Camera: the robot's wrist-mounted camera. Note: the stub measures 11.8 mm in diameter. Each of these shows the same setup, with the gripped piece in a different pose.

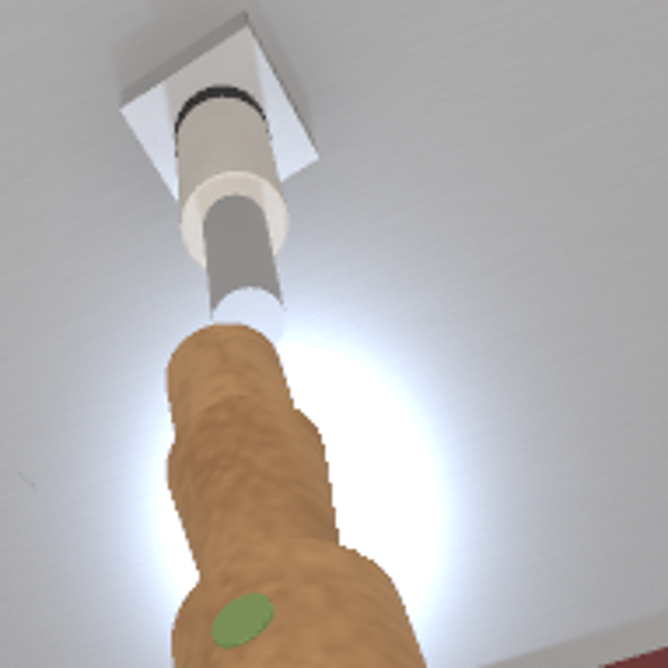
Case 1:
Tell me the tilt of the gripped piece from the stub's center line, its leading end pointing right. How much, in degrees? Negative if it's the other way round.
-3.8
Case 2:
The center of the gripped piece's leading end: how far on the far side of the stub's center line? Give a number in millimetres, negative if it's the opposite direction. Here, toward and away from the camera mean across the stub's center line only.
-6
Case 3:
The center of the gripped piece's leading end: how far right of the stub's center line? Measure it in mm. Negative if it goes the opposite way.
-5
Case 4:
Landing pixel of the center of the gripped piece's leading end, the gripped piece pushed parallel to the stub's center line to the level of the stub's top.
(214, 292)

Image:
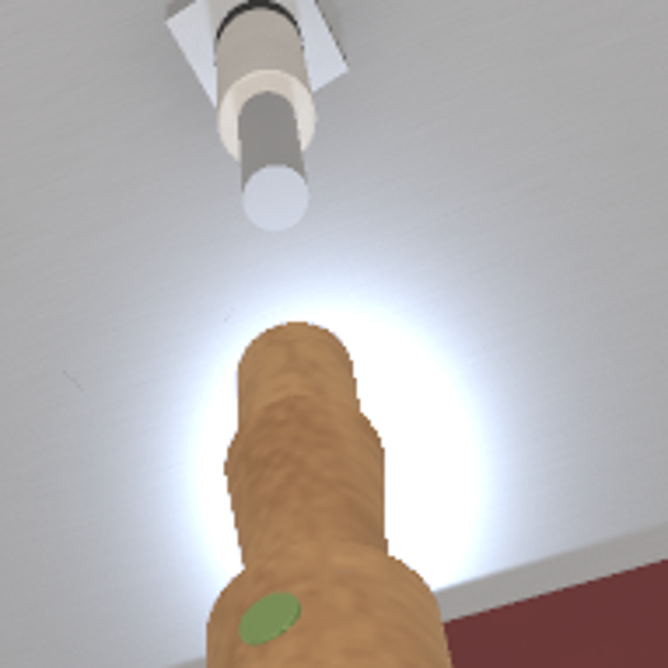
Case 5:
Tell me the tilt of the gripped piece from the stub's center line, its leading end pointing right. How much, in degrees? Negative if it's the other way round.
+0.1
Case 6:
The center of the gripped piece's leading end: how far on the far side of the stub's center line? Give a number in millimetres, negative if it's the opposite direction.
0
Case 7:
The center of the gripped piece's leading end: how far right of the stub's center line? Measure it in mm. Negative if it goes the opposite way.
0
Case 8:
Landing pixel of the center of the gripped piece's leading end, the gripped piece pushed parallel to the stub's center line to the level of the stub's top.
(274, 198)

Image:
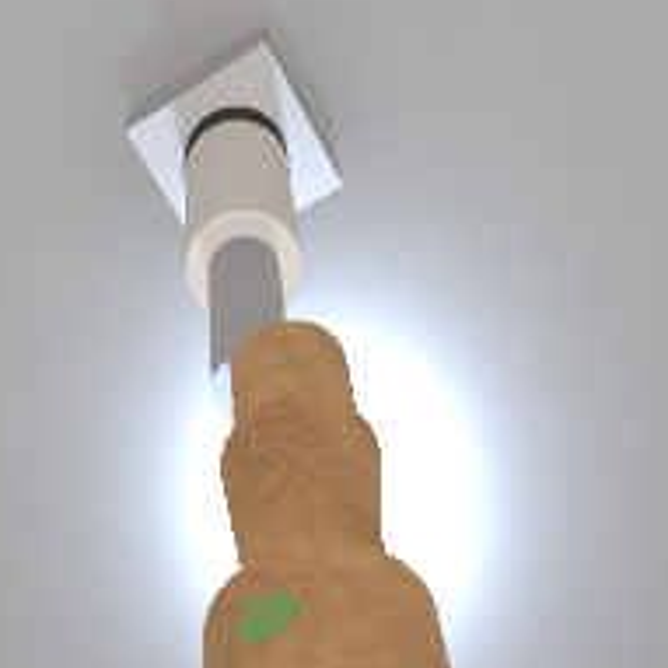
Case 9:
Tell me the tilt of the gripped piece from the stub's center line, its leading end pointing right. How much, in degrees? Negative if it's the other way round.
0.0
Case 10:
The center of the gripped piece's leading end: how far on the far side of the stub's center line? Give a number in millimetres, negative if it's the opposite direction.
-2
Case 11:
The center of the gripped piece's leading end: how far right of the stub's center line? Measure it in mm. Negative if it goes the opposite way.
+5
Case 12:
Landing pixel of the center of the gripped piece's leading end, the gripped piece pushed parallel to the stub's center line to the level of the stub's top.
(289, 371)

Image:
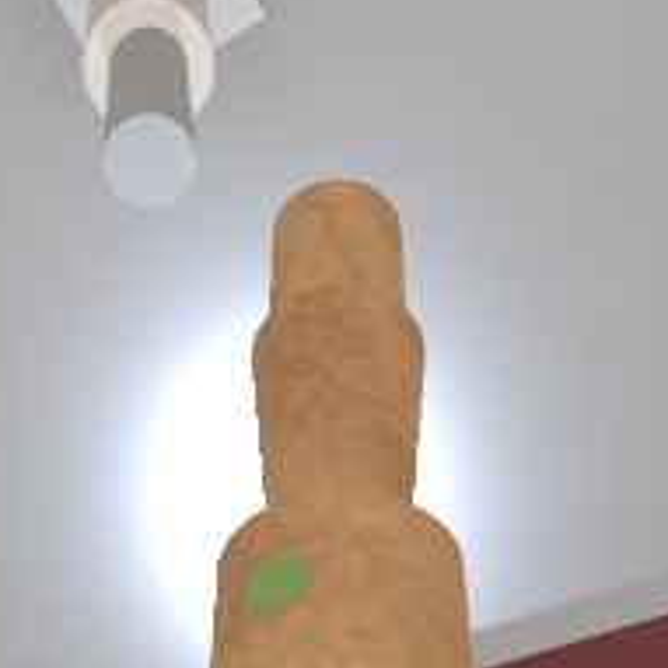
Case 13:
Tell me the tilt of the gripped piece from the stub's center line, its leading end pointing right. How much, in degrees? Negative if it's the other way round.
+7.3
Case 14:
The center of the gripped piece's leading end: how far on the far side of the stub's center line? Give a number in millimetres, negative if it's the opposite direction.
+13
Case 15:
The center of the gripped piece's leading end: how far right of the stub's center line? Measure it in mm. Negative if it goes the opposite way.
+22
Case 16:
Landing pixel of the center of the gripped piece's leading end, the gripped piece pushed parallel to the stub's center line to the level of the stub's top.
(334, 228)
